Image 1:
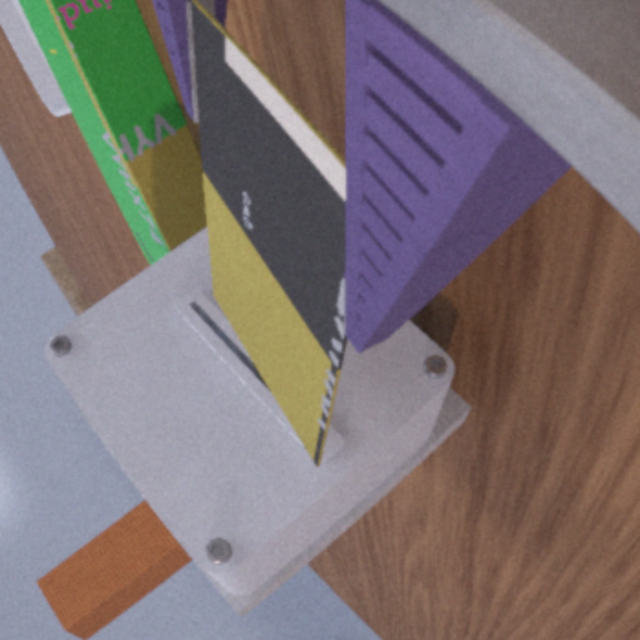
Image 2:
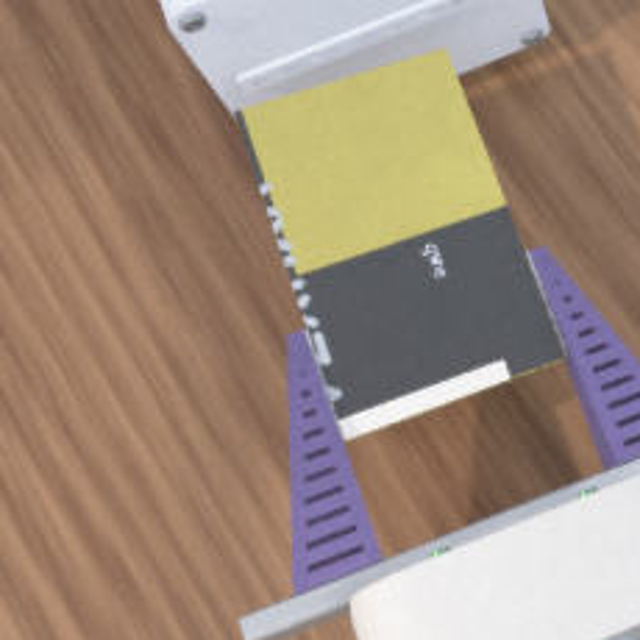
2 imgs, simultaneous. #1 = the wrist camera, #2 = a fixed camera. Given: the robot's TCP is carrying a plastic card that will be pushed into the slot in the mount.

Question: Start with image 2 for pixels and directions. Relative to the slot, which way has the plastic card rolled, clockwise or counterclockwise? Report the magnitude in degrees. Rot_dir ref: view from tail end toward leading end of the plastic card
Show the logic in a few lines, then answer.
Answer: Across its leading end, its midline runs from [239, 109] to [440, 49]
Matched to the slot, that would run from [242, 117] to [439, 41]
So it's rolled about 12° clockwise
So: clockwise, 12°
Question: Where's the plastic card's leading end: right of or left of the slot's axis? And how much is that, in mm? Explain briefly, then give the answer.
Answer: Leading end at [342, 79], slot at [358, 42]
Gap along the axis ≈ 8.9 mm
Pushed straight in, it lands at [331, 49]
Its miss has a component of 28.5 px left
Scale that way ≈ 4.07 px/mm
Offset = 28.5 / 4.07 = 7.0 mm
So: left, 7.0 mm
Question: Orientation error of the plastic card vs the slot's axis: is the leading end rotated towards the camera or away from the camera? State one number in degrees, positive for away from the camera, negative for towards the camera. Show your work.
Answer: Leading end at [342, 79]
50 mm back along its center line: [407, 259]
If it were straight, that would be at [407, 252]
The difference has a component of 8.1 px away from the camera
At about 1.59 px/mm, that's 8.1 / 1.59 = 5.1 mm
Its tail end leans asin(5.1 / 50) = 6° that way, so its leading end points towards the camera
So: -6
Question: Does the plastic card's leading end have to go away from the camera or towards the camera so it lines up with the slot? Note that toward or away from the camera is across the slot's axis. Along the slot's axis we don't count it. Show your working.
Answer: Image 2: leading end at [342, 79], slot at [358, 42]
Image 1: leading end at [262, 375], slot at [253, 368]
Let g be the gap along the axis, d the offset away from image 2's camera, and s the offset to the right in image 2
s ≈ -7.0 mm
In image 2 it looks 7.2 mm out along the axis: 0.87 g + 0.49 d = 7.2
In image 1 it looks 1.8 mm across the axis (right is positive): 0.91 d - 0.41 s = 1.8
Solving: g = 8.9 mm, d = -1.2 mm
So: away
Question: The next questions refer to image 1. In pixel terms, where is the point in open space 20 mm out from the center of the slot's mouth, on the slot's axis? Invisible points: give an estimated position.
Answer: [245, 330]
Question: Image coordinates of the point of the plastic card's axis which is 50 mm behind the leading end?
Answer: [264, 240]
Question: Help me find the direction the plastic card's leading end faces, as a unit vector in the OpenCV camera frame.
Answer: [-0.04, 0.59, 0.80]
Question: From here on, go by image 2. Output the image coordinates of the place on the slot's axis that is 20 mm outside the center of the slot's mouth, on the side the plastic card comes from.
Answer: [383, 108]
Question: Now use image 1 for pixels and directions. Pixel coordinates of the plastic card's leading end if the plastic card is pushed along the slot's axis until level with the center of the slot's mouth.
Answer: [265, 390]
